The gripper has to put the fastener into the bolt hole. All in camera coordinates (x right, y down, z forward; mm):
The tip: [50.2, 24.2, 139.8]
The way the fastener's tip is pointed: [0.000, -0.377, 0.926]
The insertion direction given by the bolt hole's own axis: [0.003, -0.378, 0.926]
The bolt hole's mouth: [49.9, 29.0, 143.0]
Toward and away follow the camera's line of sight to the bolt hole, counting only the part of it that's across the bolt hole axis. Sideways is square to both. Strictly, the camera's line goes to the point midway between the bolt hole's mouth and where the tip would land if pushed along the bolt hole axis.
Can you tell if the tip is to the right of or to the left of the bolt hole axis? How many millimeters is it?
3.3 mm right
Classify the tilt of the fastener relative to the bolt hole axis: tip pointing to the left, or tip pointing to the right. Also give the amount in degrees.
0 deg
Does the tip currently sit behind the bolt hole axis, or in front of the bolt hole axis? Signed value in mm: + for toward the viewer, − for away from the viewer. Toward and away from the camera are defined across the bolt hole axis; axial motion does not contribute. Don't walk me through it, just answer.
+4.6
